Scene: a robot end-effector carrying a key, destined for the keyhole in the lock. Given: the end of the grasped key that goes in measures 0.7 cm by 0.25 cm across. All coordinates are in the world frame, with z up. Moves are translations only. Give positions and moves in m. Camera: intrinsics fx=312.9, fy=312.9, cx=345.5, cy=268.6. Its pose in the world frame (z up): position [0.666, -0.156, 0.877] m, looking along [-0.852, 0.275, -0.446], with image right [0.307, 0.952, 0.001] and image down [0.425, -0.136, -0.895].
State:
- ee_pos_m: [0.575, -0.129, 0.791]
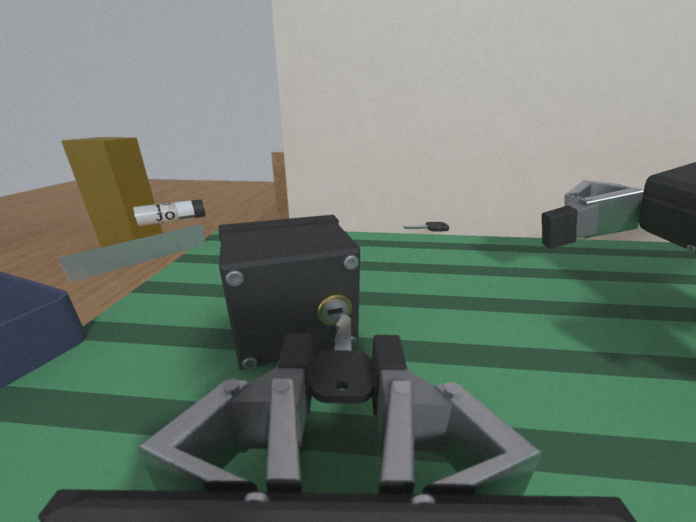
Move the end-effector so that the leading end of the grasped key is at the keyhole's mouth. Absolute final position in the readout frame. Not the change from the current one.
[0.573, -0.132, 0.793]
